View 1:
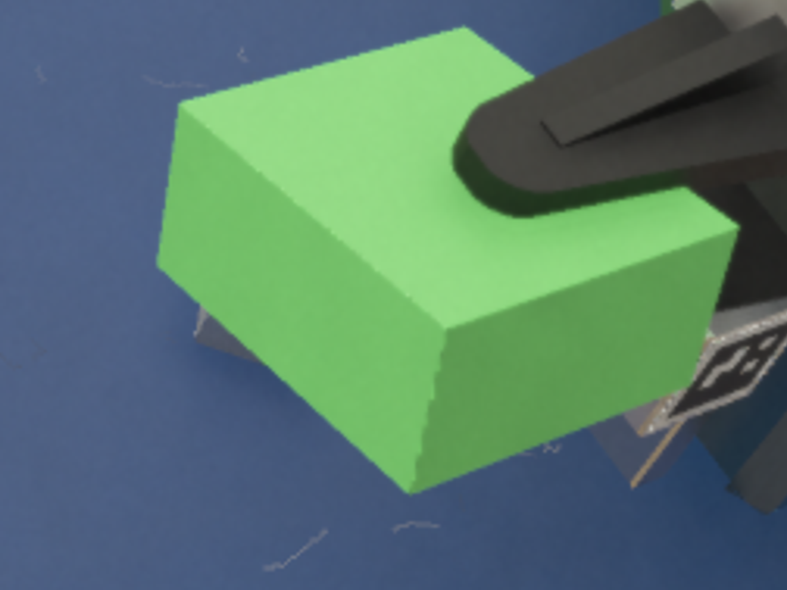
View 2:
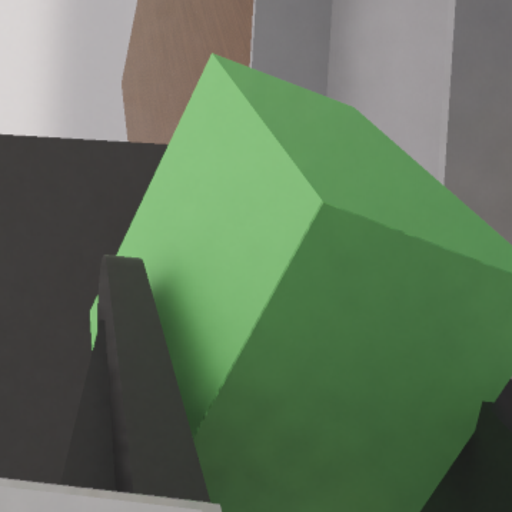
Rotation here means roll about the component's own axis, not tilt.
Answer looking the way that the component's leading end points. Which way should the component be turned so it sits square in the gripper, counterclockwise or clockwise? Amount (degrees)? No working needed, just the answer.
Counterclockwise, 18°
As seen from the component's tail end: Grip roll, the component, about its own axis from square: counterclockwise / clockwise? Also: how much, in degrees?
Clockwise, 18°
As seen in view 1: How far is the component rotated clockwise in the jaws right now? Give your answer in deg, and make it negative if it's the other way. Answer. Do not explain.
-18
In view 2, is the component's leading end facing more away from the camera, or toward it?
Away
